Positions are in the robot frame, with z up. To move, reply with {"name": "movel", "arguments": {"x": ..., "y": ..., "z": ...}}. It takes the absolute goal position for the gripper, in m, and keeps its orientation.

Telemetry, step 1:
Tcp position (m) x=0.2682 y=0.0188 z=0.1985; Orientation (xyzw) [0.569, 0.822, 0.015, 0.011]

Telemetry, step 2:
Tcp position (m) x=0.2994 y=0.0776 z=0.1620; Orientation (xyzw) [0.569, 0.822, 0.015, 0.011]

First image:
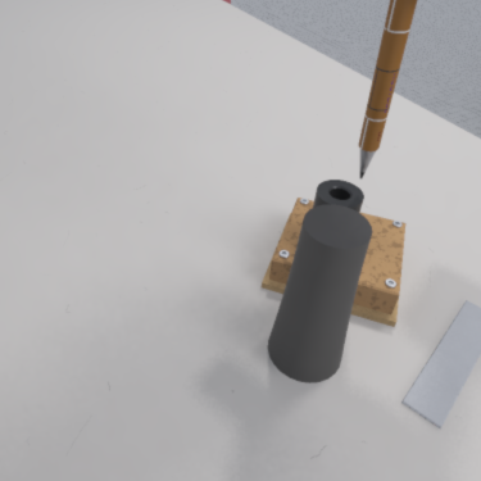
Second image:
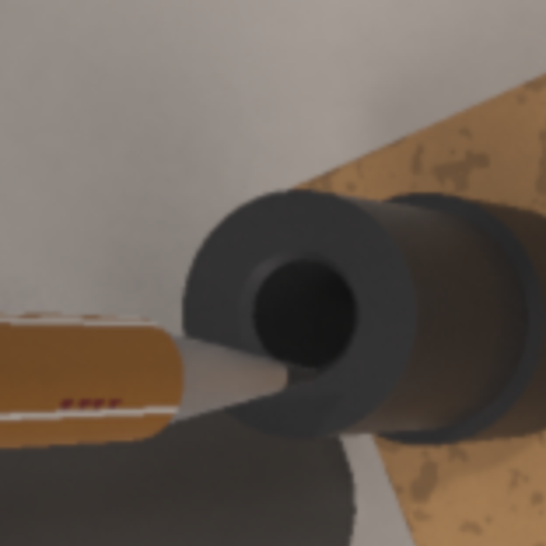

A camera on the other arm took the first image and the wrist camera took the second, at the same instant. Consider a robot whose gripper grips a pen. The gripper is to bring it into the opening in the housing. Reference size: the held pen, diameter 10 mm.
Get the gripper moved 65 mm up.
{"name": "movel", "arguments": {"x": 0.2994, "y": 0.0776, "z": 0.2270}}

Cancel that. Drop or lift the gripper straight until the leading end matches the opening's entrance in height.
{"name": "movel", "arguments": {"x": 0.2994, "y": 0.0776, "z": 0.1535}}

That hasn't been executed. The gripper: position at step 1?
x=0.2682 y=0.0188 z=0.1985
